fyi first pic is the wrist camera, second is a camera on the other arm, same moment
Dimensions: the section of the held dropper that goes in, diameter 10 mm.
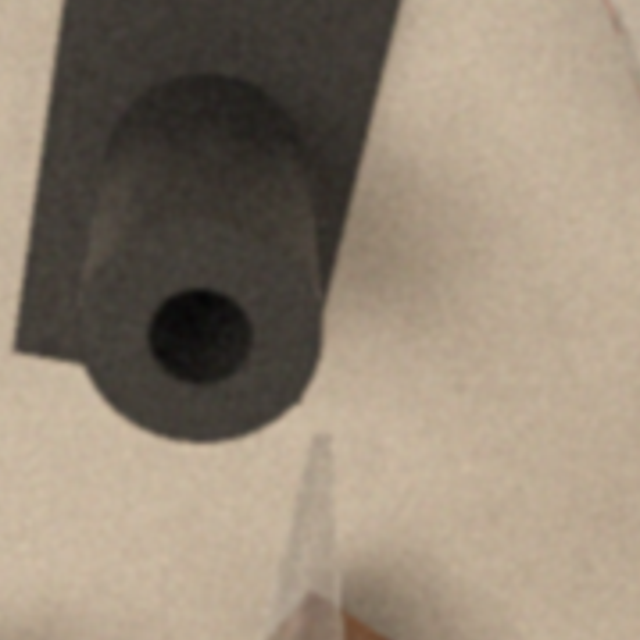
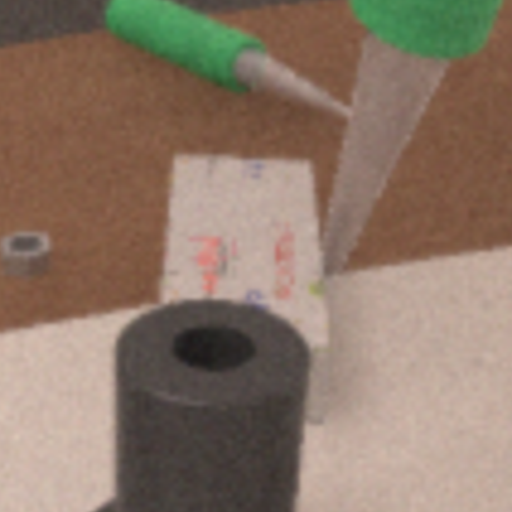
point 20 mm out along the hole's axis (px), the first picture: (197, 434)
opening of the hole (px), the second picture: (213, 347)

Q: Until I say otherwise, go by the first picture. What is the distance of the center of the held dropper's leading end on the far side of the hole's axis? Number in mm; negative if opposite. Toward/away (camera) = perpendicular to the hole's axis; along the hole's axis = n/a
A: 9

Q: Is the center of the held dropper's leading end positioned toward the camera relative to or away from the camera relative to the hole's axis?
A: away

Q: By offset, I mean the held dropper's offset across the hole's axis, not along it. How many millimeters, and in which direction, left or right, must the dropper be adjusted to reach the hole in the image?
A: 12 mm, left

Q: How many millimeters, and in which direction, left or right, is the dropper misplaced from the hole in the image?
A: 12 mm, right

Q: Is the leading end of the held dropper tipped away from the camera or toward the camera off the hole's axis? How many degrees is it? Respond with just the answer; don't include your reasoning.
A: 14 deg toward

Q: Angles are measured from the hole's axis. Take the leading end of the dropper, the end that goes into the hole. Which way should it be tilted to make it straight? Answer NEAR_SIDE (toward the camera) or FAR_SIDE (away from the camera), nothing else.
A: FAR_SIDE
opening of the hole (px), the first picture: (200, 337)
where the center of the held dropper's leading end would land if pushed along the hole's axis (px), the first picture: (321, 416)
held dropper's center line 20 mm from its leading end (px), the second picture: (364, 166)
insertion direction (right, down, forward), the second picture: [-0.09, 0.79, 0.60]

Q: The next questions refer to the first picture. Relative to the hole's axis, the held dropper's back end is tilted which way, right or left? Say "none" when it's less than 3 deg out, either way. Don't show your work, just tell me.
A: left

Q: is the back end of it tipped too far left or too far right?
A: left
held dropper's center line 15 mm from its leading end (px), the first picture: (311, 547)
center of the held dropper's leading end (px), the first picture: (323, 439)
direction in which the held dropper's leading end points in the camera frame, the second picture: [-0.26, 0.64, 0.73]
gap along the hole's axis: 5 mm
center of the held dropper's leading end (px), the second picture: (320, 290)
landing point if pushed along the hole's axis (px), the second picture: (317, 322)
